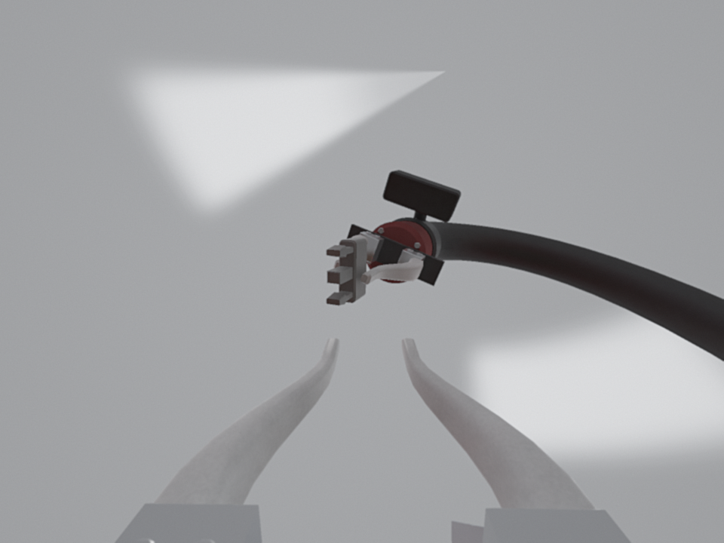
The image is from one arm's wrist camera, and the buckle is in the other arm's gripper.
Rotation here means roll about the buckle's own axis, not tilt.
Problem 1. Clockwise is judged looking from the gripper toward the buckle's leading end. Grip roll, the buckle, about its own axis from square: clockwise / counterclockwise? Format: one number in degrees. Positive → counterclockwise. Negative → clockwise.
-19.0
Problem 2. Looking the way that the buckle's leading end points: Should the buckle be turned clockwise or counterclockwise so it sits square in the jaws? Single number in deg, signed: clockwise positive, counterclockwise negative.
-19.0
